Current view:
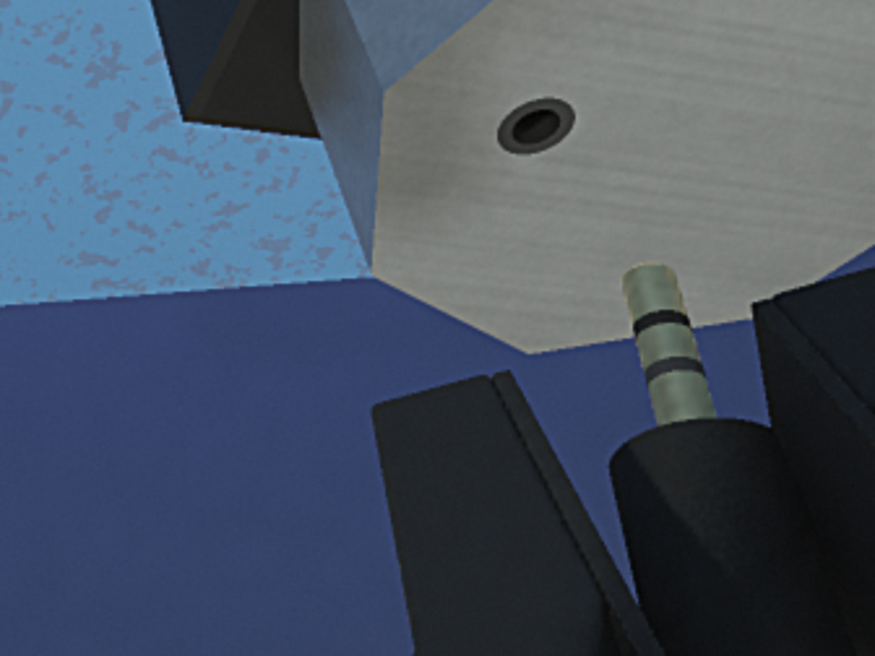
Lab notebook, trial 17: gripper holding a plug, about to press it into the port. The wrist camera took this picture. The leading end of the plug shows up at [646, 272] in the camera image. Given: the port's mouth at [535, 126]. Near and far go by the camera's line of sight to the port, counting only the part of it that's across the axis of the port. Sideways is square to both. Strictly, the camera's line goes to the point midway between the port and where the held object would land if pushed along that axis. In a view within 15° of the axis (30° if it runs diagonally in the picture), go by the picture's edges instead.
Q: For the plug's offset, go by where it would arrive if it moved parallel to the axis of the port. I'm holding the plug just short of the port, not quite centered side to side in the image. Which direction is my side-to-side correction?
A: Leftward.
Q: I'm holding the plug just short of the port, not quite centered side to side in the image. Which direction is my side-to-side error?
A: Rightward.
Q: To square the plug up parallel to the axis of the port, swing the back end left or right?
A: Right
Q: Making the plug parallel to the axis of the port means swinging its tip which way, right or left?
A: Left
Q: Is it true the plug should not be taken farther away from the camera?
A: No
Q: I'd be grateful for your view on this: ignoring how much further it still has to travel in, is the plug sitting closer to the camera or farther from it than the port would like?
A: closer
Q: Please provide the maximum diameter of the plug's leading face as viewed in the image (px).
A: 39
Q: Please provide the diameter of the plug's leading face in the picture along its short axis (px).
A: 21
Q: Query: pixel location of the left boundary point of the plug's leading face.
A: [628, 277]
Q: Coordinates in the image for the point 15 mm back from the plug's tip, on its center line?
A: [702, 476]
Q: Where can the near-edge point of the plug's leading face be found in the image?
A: [642, 262]
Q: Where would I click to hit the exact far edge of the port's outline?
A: [543, 140]
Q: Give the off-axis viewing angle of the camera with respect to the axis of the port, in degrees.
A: 51
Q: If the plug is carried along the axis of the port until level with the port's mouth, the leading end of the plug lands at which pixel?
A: [549, 92]
